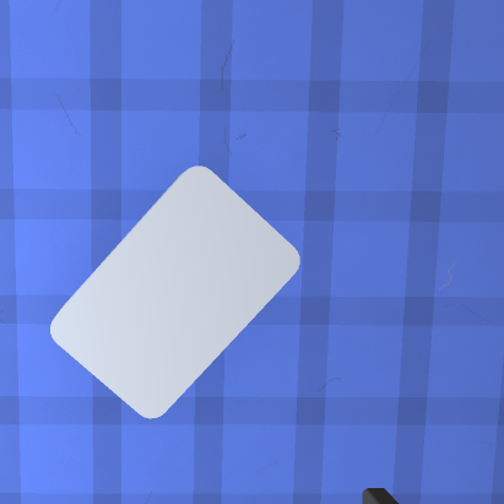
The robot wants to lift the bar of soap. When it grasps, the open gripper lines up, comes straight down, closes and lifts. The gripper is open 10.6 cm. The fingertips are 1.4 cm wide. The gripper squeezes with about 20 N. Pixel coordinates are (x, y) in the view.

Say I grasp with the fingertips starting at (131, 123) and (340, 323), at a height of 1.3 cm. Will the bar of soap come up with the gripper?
Yes.
